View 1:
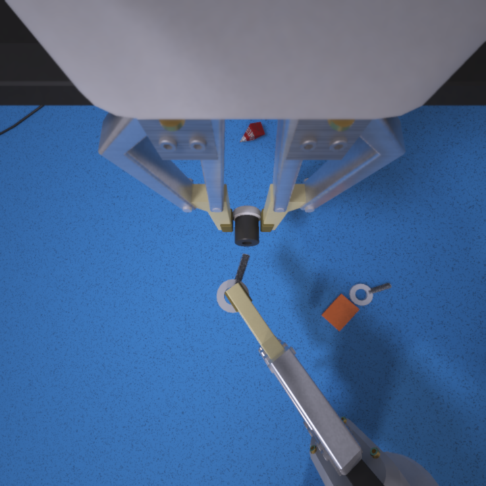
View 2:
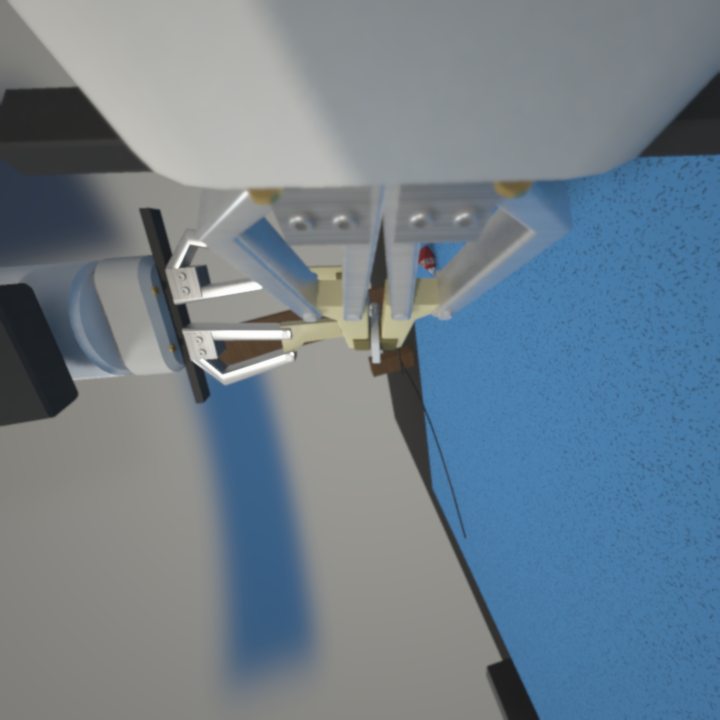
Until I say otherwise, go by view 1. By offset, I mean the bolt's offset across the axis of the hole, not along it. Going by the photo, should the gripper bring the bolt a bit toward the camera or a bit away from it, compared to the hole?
A bit toward the camera, 13.5 mm.
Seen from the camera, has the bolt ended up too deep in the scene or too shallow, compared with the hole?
Too deep
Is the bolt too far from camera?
Yes
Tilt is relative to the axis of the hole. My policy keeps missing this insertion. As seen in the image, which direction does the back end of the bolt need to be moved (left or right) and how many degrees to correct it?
Right, 18 degrees
